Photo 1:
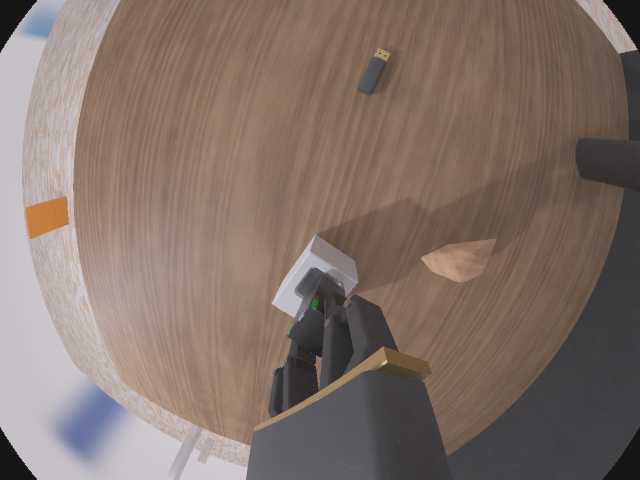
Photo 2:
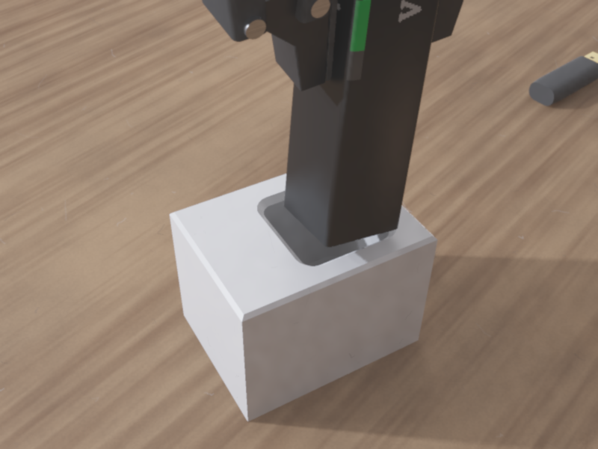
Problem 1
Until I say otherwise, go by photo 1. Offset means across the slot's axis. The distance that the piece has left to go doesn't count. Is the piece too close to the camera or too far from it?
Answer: Too far
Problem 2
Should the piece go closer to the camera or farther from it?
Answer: Closer
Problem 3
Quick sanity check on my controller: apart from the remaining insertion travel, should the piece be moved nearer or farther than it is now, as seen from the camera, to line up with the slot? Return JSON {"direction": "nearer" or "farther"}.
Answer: {"direction": "nearer"}
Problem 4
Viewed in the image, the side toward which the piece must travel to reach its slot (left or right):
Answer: Left
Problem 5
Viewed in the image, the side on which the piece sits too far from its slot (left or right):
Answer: Right
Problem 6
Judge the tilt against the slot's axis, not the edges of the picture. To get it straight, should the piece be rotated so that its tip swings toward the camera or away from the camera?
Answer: Toward the camera
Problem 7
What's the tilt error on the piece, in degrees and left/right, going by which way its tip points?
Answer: 2.0° right
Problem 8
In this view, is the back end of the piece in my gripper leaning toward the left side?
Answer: Yes
